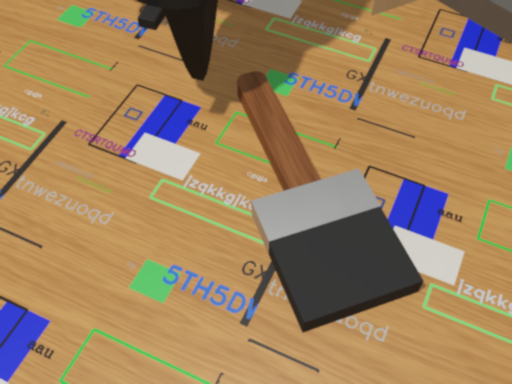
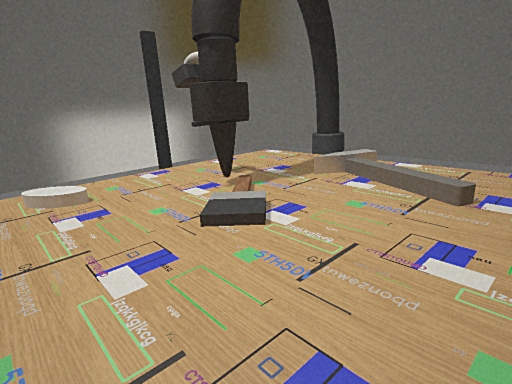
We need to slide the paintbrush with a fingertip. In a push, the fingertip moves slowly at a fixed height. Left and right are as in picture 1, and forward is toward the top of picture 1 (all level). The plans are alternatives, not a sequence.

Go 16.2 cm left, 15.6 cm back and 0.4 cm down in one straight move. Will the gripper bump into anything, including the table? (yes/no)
yes

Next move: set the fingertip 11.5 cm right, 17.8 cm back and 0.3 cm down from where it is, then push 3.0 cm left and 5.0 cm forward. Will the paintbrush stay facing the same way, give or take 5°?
Yes

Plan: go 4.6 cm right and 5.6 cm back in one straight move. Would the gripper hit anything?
Yes.

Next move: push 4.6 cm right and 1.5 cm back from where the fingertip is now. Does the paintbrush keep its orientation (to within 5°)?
No

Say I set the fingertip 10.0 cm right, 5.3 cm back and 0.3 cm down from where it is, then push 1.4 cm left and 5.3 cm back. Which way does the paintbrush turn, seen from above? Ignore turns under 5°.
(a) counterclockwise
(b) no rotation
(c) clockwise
c

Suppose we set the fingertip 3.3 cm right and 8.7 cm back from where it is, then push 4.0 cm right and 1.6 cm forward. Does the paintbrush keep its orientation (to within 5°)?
No

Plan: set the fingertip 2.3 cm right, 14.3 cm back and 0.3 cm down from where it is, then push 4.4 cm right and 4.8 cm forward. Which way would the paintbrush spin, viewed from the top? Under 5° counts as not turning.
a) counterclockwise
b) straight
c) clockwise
a

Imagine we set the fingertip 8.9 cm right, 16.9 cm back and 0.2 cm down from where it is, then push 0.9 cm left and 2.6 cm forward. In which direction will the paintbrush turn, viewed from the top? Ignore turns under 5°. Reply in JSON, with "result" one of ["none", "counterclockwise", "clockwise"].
{"result": "none"}

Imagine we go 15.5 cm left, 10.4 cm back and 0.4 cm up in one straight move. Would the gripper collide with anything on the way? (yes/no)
no

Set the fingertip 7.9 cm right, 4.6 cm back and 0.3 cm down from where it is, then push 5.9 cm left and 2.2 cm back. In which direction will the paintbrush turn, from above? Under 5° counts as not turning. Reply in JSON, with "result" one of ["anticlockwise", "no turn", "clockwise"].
{"result": "anticlockwise"}

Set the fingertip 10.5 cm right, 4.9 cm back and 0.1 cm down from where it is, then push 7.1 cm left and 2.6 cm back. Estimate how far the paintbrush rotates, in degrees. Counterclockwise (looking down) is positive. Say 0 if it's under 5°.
27

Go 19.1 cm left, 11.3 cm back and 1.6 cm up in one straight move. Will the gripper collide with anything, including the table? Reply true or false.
false

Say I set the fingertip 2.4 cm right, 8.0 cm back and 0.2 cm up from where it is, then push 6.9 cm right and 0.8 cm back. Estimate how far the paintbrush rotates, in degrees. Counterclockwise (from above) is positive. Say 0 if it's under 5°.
-34

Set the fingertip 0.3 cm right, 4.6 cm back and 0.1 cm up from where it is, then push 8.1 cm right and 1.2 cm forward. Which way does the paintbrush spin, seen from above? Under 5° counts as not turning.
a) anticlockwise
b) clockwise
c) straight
b

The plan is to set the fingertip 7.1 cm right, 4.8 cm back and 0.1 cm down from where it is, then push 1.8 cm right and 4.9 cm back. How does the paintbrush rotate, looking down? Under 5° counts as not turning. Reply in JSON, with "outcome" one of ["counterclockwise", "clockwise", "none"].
{"outcome": "clockwise"}

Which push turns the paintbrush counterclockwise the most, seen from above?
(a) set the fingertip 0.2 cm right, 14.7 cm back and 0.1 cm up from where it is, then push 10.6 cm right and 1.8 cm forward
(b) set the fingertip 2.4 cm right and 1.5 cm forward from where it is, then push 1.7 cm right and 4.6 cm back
(a)
